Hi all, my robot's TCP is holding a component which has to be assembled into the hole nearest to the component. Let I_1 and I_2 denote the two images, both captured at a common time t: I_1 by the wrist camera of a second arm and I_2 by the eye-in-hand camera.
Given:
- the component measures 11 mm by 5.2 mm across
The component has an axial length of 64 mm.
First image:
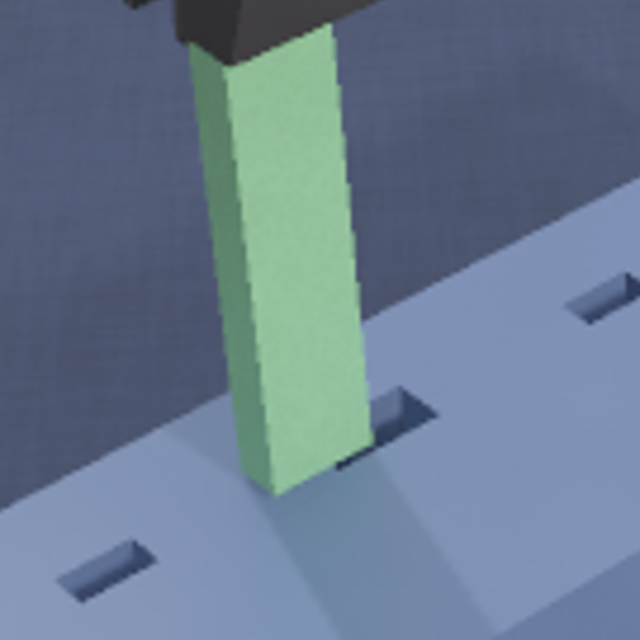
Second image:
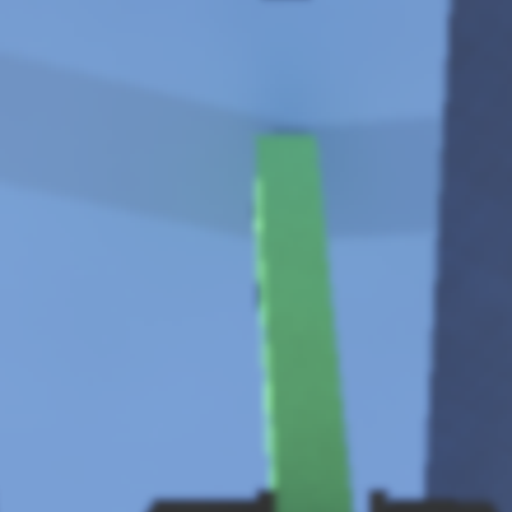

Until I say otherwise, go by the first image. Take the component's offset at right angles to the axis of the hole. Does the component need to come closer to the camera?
No.
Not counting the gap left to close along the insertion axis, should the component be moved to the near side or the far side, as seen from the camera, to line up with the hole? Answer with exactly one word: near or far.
far
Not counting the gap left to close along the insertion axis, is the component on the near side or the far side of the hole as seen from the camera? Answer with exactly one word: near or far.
near
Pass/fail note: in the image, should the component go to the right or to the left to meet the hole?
To the right
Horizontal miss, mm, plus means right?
-5.9 mm
